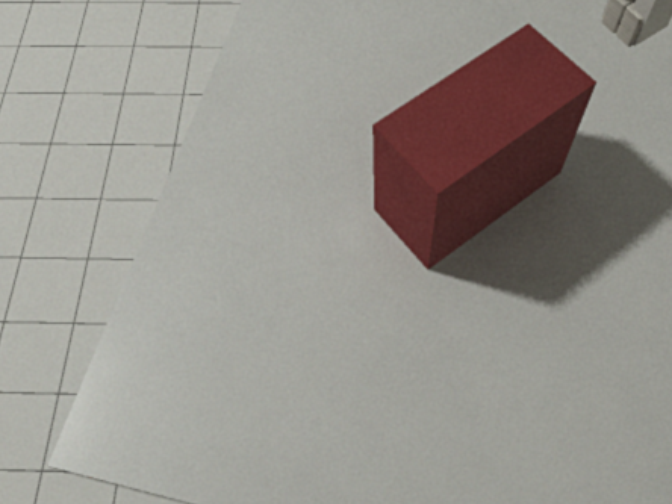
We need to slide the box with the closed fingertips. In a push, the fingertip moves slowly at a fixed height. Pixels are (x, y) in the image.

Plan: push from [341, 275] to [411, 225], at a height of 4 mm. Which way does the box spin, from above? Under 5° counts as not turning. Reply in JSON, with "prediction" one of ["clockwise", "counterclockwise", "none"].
{"prediction": "none"}

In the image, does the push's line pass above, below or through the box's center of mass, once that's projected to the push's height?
Through it

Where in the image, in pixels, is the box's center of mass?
[476, 151]

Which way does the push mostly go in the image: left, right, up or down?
right
